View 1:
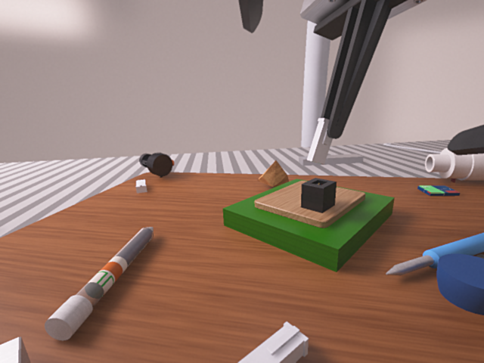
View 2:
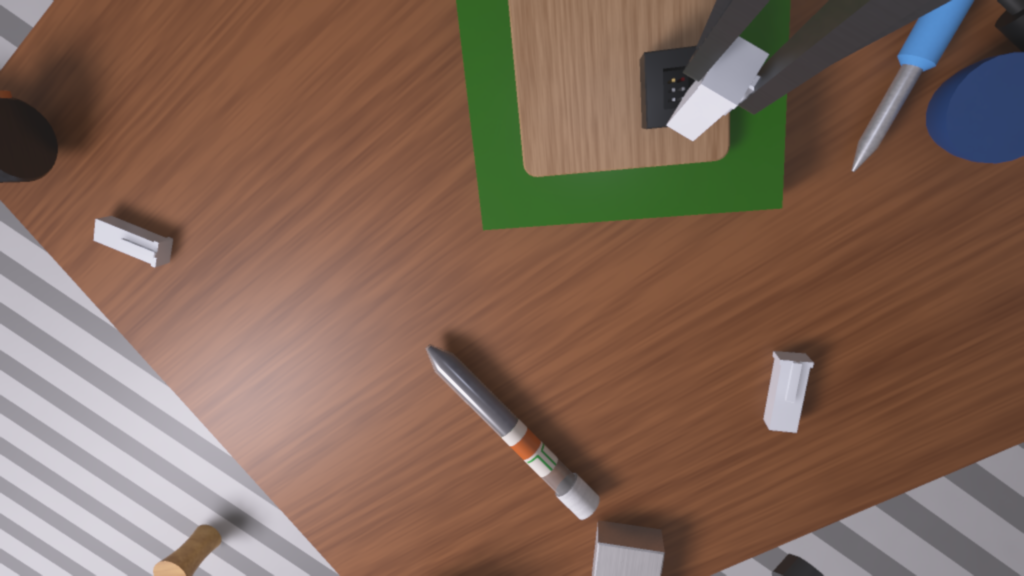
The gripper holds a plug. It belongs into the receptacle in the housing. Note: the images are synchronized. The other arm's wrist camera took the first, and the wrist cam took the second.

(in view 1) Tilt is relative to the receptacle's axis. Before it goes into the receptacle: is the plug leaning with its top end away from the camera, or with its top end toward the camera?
away

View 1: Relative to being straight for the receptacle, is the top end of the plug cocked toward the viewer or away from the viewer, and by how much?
Away from the viewer, 10°

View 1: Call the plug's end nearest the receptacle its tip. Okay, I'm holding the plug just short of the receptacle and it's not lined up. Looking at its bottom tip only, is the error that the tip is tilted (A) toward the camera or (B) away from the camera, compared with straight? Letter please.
A

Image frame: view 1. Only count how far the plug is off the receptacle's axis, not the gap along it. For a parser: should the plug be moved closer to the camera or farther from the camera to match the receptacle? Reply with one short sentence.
It should be moved farther from the camera.

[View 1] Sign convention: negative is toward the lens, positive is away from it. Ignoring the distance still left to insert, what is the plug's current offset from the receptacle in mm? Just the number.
-7

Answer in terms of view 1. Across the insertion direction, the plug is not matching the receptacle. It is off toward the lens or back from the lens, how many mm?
Toward the lens, 7 mm.

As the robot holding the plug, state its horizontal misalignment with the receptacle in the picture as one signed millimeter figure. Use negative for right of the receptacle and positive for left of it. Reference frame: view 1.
+3 mm

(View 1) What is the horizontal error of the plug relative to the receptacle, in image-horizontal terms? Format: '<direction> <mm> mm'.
left 3 mm

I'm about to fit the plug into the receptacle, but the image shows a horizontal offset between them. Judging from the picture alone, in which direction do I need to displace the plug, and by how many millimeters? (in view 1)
Right, 3 mm.

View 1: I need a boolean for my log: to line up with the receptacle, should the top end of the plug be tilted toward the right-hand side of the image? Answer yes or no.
no

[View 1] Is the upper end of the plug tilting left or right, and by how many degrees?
Right, 15 degrees

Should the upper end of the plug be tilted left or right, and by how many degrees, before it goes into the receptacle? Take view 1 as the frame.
Left, 15 degrees
